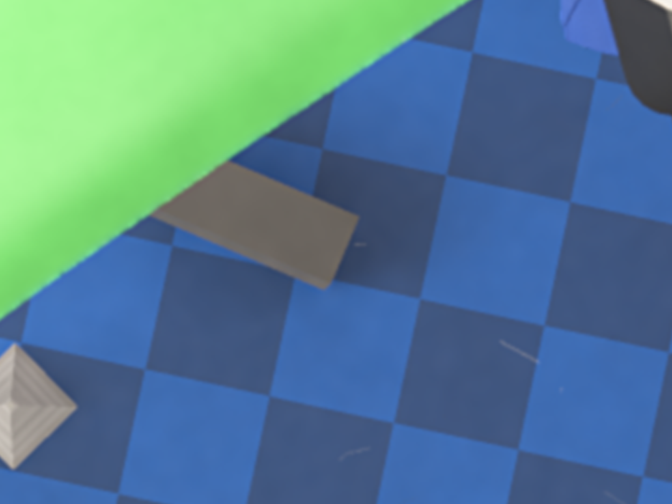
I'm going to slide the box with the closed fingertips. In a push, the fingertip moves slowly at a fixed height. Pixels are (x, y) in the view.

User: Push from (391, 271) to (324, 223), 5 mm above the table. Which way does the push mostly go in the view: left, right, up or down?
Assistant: left

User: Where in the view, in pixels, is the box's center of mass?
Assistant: (249, 214)

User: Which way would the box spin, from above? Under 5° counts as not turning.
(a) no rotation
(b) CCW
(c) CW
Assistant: b
